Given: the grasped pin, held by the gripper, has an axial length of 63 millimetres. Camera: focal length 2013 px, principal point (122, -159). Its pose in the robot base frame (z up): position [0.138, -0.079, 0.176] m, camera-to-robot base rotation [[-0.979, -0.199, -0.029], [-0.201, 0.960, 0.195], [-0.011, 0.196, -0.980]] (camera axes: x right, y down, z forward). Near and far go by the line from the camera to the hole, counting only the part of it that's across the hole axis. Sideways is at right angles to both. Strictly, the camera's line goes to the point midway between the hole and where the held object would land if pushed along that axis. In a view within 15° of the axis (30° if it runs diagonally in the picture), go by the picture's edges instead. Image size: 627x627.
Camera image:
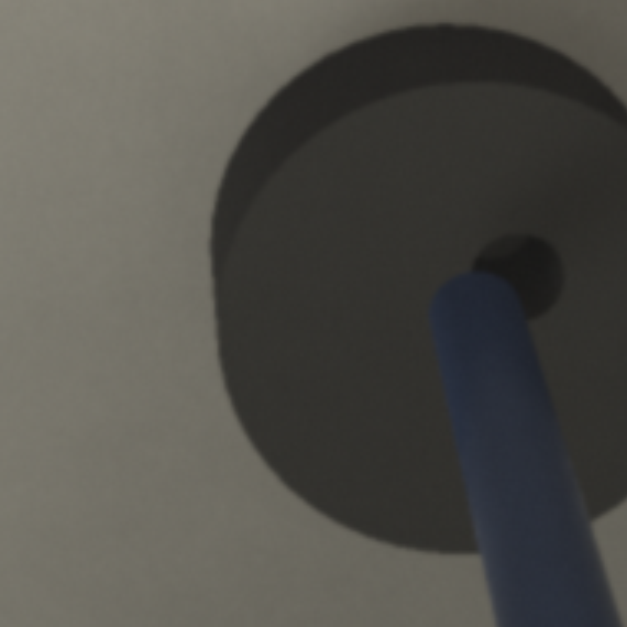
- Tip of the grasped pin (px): (475, 314)
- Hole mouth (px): (517, 278)
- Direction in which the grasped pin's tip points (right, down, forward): [0.05, -0.23, 0.97]
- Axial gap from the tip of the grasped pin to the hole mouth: 7 mm
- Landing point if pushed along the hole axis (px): (462, 280)

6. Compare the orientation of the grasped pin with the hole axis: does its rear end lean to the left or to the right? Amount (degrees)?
Left, 3 degrees

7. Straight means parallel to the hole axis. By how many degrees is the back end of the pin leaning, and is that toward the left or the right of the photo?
3°, toward the left.

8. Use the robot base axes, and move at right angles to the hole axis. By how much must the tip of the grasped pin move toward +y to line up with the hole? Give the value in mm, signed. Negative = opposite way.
-1

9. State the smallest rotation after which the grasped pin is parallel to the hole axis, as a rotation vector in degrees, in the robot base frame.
[3, -2, 0]

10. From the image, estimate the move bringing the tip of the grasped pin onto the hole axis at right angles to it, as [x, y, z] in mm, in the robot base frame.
[-4.4, -1.1, 0.0]

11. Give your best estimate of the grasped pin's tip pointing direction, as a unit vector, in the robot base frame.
[-0.03, -0.04, -1.00]

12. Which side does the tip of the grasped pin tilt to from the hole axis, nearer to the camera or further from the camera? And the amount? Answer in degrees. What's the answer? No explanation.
Nearer, 1 degree
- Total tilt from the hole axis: 3 degrees
